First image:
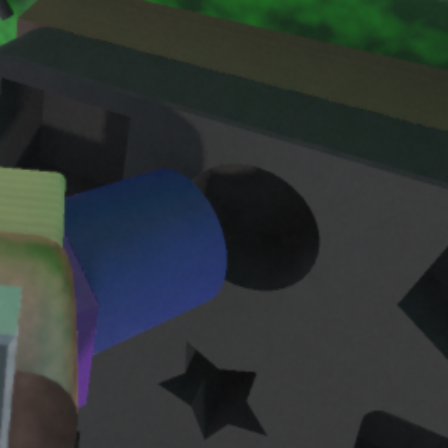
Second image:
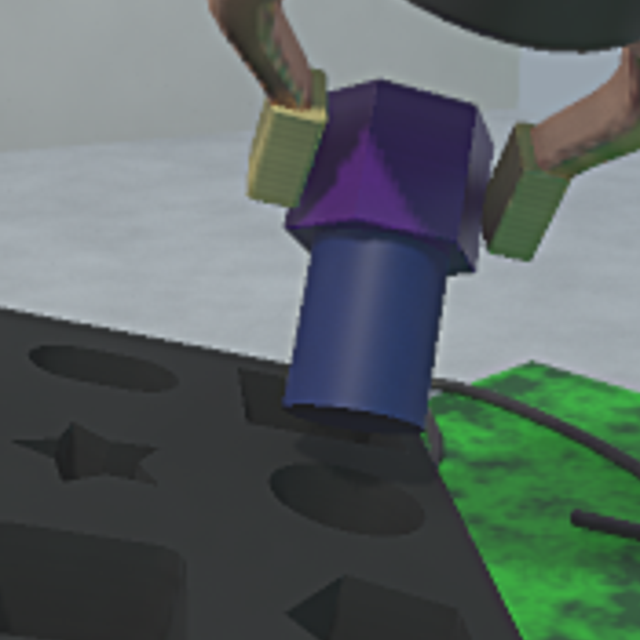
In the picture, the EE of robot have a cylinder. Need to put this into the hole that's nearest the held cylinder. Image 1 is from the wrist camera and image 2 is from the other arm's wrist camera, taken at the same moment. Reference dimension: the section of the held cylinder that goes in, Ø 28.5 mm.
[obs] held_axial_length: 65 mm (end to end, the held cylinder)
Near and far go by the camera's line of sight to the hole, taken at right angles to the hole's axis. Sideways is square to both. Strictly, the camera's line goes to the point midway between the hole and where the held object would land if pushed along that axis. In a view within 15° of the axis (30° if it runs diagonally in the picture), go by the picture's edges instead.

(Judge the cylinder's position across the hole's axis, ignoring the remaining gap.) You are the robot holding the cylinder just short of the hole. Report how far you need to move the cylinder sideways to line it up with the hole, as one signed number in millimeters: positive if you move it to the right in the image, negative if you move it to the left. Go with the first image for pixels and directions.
+12 mm
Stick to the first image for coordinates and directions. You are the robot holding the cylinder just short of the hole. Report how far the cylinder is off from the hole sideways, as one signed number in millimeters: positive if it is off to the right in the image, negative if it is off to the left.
-12 mm
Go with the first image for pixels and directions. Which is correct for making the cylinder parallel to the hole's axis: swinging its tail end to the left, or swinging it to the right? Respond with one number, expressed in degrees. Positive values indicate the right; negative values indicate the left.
27
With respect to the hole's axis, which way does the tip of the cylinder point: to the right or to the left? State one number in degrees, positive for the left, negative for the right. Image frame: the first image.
-27
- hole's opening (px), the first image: [246, 228]
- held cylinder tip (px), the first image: [177, 234]
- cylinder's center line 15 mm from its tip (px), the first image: [122, 255]
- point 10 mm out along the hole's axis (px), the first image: [235, 252]
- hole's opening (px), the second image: [347, 498]
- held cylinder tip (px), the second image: [353, 420]
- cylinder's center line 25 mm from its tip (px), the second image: [373, 299]
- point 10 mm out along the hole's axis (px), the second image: [361, 450]
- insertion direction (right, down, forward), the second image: [-0.26, 0.94, 0.22]
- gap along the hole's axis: 11 mm
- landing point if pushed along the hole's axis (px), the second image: [339, 471]
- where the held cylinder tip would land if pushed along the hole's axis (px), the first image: [193, 209]
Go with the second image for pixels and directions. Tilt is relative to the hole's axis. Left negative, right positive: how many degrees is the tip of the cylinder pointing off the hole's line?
6°
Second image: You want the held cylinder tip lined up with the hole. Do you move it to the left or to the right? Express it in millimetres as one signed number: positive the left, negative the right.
-3
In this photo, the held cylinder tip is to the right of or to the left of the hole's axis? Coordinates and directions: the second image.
left
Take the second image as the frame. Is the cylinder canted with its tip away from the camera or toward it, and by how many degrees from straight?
Tip toward the camera, 28°
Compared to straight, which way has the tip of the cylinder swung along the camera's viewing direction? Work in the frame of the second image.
Toward the camera
